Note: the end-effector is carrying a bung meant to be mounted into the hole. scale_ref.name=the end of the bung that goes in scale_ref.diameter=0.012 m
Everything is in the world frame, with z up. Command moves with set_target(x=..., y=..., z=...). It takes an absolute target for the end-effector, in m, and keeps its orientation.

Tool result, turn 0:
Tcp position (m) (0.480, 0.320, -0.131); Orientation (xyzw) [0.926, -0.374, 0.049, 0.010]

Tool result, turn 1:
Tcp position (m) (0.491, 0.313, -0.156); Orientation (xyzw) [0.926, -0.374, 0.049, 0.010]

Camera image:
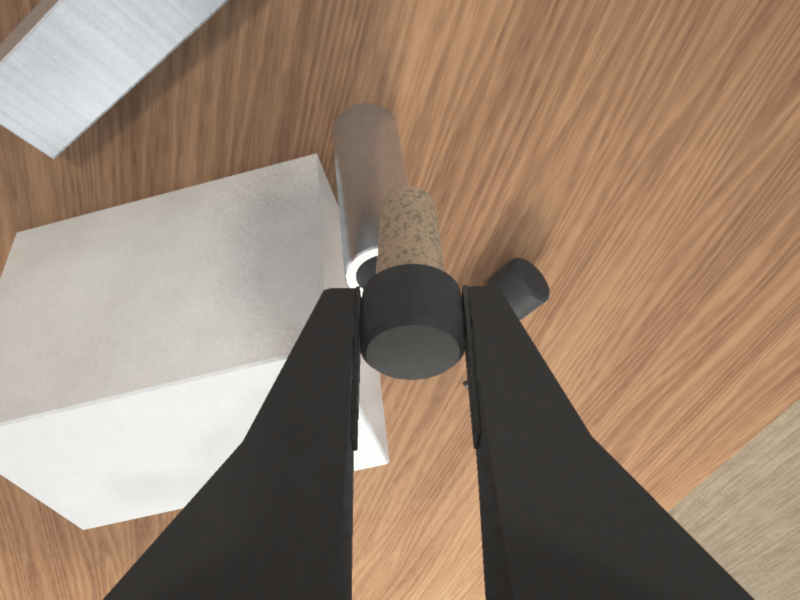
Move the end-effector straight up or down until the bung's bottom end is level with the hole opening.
set_target(x=0.491, y=0.313, z=-0.158)
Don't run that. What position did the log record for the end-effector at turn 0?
(0.480, 0.320, -0.131)
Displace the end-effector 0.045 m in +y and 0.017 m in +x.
set_target(x=0.508, y=0.358, z=-0.156)
